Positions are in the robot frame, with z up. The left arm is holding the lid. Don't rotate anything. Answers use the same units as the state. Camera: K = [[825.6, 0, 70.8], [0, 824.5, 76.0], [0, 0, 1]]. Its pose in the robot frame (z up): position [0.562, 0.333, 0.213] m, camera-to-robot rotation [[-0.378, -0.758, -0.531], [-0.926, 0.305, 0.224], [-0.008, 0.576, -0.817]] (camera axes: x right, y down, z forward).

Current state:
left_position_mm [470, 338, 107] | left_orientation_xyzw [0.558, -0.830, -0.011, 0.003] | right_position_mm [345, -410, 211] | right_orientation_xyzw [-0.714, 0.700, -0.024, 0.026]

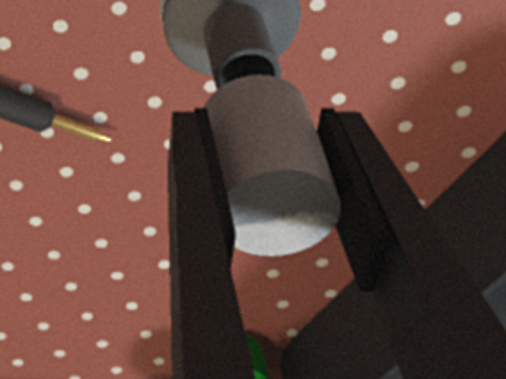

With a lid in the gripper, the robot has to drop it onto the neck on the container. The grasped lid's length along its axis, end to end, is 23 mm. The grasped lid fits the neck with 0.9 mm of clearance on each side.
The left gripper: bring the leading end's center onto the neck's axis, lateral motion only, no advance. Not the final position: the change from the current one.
[1, -1, 0]
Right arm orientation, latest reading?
[-0.714, 0.700, -0.024, 0.026]
